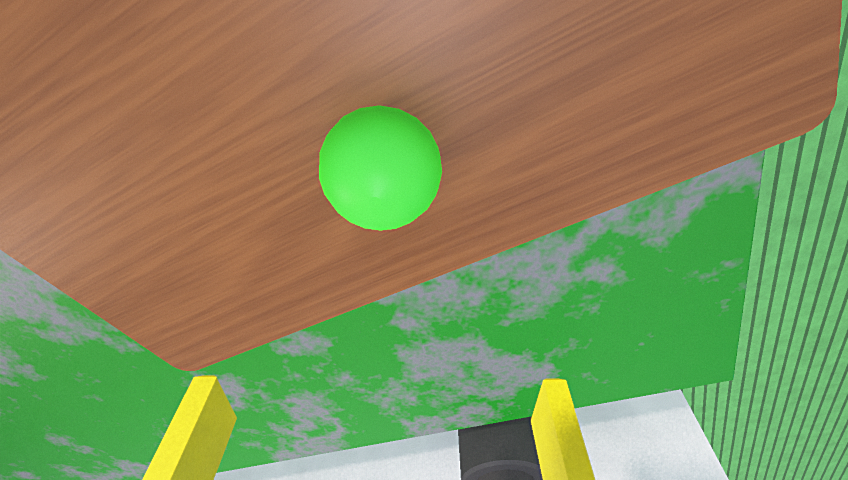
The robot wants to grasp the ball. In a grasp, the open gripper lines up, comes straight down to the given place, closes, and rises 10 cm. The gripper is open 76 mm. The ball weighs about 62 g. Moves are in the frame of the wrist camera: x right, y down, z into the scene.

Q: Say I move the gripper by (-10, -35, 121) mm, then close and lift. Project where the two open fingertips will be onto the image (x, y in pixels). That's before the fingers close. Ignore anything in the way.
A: (314, 245) and (456, 246)

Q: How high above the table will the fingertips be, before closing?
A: 34 mm

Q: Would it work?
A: No.

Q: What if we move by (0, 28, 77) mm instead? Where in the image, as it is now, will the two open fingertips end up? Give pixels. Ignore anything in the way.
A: (312, 393) and (488, 395)

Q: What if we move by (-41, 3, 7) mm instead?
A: (85, 397) and (373, 400)

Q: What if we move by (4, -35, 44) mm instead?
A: (299, 248) and (514, 250)

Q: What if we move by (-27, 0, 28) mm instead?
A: (185, 361) and (427, 363)
